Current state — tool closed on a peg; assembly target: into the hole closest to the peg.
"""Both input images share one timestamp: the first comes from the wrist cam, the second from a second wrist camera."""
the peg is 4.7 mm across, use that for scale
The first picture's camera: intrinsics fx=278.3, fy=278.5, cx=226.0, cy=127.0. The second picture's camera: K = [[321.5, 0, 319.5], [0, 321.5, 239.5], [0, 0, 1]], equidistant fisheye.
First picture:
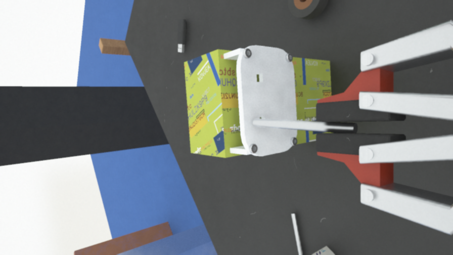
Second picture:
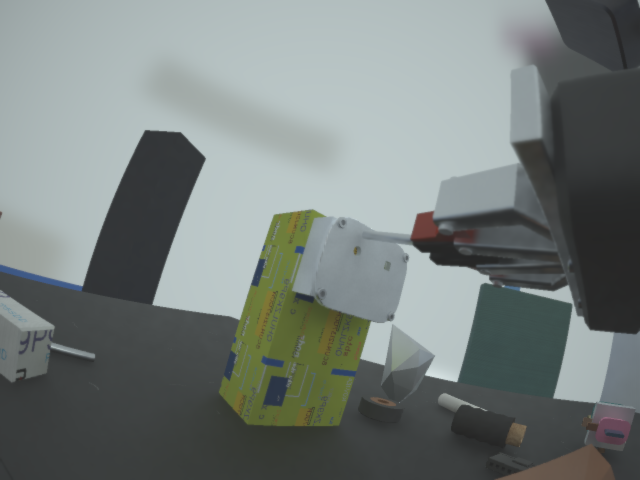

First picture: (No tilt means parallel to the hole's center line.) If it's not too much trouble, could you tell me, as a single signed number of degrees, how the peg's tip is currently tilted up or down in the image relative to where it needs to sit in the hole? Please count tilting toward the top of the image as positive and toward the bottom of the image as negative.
+3.6°

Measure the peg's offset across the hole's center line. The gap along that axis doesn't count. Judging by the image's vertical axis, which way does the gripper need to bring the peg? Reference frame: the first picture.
Up

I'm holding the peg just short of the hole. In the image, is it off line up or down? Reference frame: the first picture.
down

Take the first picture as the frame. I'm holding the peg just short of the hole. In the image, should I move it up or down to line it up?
up

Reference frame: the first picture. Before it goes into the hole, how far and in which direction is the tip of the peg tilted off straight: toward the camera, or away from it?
6.8° toward the camera

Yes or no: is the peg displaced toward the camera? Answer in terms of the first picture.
Yes

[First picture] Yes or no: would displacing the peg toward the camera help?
No
